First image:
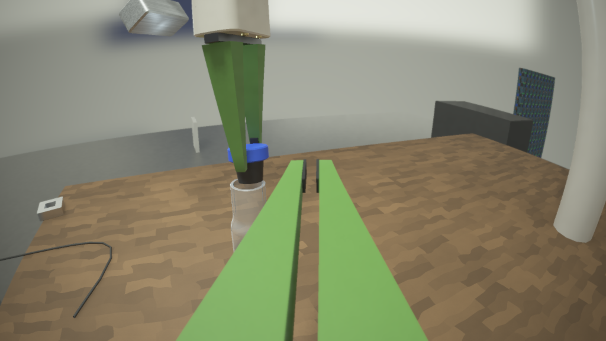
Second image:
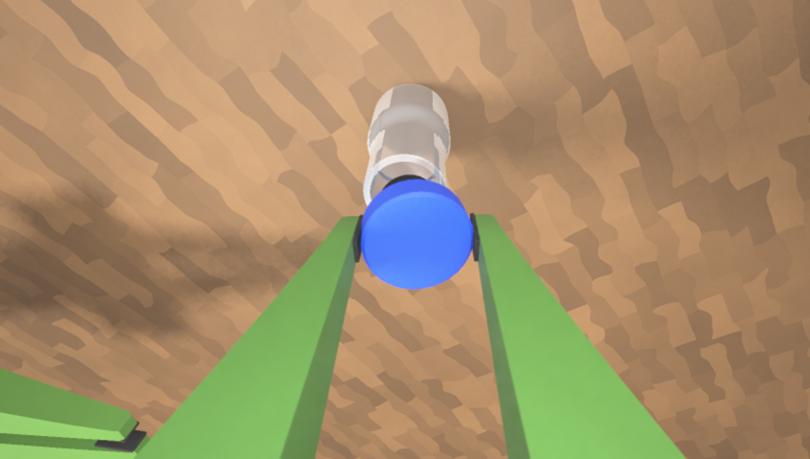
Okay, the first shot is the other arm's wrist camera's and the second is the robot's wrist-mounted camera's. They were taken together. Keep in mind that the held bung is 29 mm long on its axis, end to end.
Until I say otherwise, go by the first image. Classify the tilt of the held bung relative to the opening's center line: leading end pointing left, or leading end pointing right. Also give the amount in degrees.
Right, 2.4°
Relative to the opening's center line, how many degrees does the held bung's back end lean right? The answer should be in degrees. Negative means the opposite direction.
-2.4
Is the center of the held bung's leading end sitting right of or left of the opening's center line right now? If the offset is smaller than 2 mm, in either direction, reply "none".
Right
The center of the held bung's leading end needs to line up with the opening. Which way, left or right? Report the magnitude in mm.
Left, 2.5 mm
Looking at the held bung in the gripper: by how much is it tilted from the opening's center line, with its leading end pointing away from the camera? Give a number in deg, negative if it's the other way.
-9.3
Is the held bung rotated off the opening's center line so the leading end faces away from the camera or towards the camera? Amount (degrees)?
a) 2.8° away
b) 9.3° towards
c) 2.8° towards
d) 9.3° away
b
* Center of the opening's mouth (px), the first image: (247, 183)
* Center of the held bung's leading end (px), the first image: (250, 180)
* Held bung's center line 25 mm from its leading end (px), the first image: (248, 150)
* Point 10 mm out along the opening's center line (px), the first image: (247, 171)
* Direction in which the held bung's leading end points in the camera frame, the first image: [0.05, 0.97, 0.22]
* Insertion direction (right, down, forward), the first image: [-0.02, 0.93, 0.36]
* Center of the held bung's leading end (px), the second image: (408, 202)
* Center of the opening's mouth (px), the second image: (404, 193)
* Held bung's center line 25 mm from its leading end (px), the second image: (417, 239)
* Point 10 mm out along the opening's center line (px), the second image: (403, 209)
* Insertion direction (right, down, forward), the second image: [0.04, -0.58, 0.82]
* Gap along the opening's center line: 1.8 mm
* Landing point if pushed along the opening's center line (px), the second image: (408, 199)
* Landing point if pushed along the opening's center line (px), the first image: (250, 182)
